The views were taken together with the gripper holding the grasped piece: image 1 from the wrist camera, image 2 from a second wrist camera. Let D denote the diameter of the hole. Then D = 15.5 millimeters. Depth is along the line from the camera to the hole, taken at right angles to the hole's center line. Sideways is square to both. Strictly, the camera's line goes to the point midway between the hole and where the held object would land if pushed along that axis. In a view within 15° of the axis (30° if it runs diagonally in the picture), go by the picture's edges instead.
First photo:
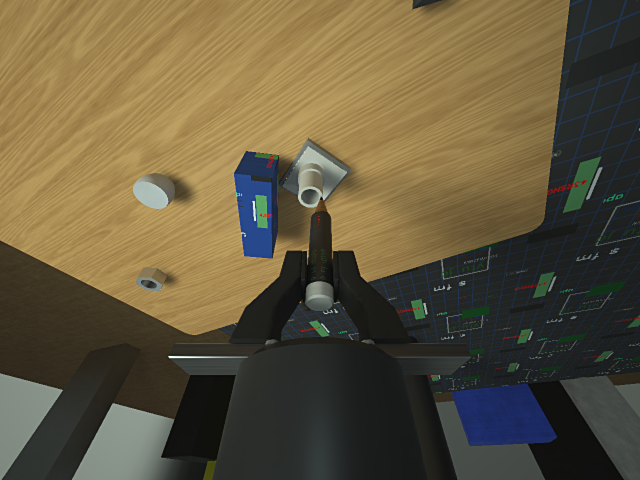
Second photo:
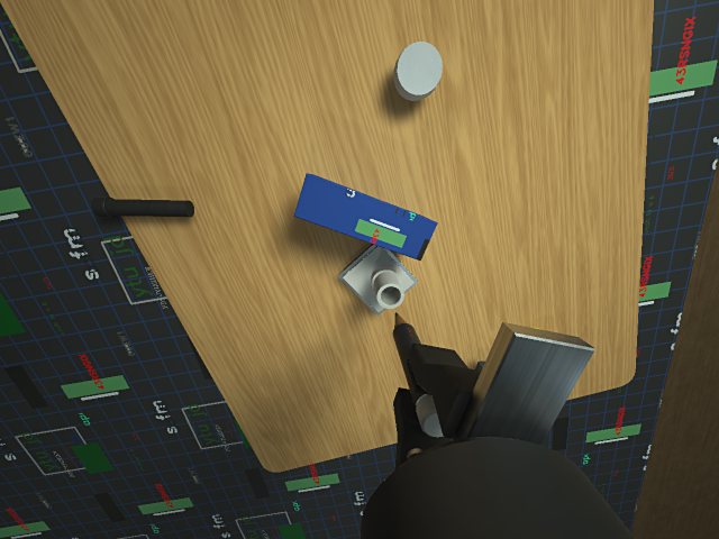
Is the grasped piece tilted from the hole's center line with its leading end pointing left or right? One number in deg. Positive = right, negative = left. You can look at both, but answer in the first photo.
1
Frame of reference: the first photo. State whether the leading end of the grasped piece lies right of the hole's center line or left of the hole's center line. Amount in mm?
Right, 9.1 mm
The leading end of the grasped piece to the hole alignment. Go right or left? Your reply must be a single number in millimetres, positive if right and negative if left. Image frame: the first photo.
-9.1
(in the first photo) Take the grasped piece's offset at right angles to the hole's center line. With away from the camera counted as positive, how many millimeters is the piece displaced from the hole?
-5.8 mm
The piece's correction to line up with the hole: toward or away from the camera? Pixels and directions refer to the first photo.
Away
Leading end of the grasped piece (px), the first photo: (321, 197)
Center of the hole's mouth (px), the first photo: (310, 197)
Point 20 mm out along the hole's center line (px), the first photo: (309, 211)
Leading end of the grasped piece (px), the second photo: (396, 313)
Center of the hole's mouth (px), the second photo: (390, 296)
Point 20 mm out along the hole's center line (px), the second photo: (394, 307)
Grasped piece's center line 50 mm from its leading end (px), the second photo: (411, 352)
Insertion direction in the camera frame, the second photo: [-0.04, -0.31, 0.95]
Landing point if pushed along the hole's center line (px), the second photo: (394, 308)
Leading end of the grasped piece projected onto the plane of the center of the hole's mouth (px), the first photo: (321, 191)
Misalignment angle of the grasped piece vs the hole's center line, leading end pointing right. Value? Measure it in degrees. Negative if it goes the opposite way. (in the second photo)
-1
